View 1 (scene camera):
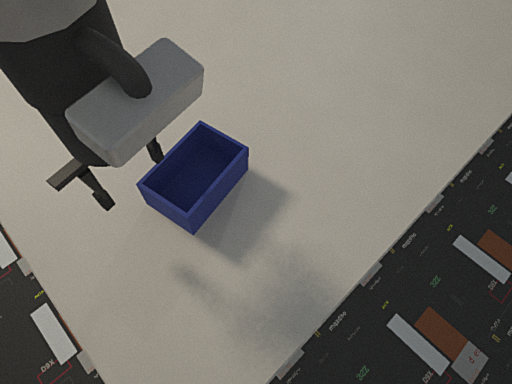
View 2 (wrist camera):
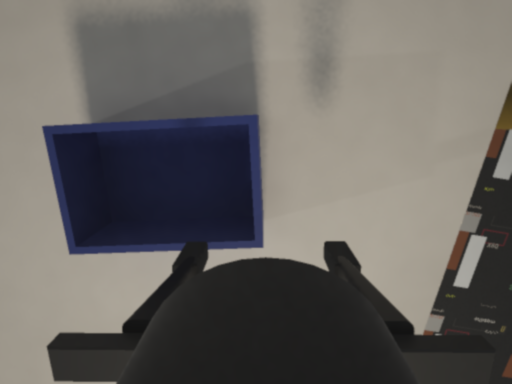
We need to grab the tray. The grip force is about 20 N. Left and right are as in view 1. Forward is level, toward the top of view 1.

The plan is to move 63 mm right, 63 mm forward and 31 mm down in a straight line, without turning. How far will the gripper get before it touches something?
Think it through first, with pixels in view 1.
Path of the gripper's tip: [134, 181] to [209, 147]
Height above the table: 52 mm to 21 mm
After 33 mm, a finger hits the tray at [138, 186].
Answer: About 33 mm
